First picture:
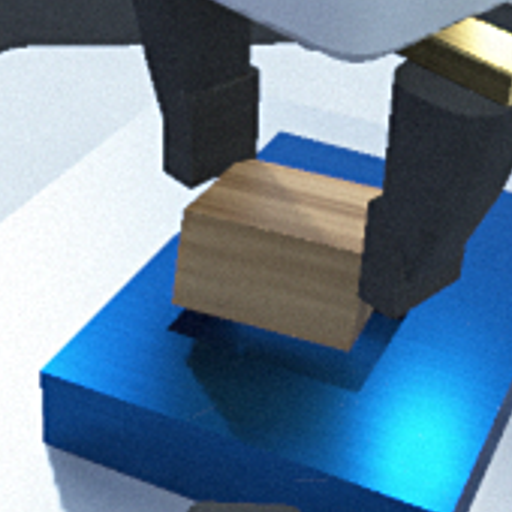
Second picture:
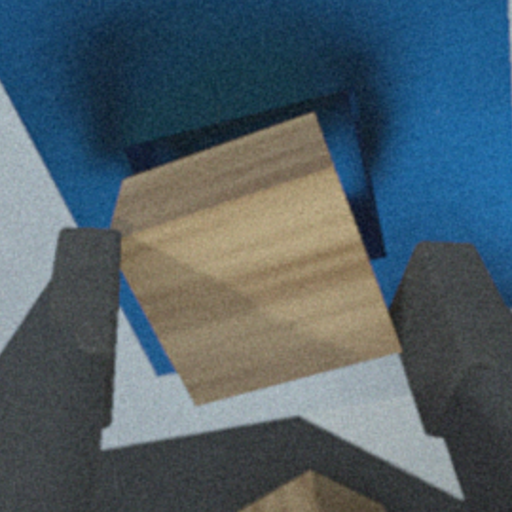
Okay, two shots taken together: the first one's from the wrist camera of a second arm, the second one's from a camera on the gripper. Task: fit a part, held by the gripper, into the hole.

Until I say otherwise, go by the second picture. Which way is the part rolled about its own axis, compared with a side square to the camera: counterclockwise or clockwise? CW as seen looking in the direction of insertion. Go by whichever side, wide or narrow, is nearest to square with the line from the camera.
counterclockwise
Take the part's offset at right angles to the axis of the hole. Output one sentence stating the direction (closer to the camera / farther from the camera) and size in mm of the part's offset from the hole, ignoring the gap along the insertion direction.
The part is 2 mm farther from the camera.
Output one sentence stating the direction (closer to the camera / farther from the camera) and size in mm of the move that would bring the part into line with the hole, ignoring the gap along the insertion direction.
Move it 2 mm closer to the camera.
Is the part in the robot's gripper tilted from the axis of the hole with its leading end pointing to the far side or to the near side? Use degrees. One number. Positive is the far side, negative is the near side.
+10.1
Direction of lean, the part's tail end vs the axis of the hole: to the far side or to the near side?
near side
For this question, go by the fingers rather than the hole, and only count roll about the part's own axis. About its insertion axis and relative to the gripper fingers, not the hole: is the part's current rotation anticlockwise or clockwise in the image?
anticlockwise
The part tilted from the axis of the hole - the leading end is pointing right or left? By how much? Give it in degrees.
1.3° right
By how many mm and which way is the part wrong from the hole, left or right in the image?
3 mm left
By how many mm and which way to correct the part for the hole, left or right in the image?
3 mm right
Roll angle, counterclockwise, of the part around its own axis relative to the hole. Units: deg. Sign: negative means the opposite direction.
+5.8
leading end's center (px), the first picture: (285, 292)
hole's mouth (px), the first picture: (300, 306)
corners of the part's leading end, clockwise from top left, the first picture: (231, 242), (389, 281), (349, 351), (171, 304)
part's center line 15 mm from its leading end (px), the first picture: (296, 225)
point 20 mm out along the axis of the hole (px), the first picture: (308, 224)
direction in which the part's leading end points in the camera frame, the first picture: [-0.13, 0.89, 0.44]
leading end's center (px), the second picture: (251, 228)
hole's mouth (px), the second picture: (262, 205)
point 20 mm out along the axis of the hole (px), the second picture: (275, 286)
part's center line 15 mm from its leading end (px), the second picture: (255, 278)
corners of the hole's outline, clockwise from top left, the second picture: (122, 147), (354, 87), (387, 257), (189, 299)
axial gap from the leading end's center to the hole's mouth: 4 mm
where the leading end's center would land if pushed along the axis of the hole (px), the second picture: (249, 215)
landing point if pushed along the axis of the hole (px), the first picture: (284, 306)
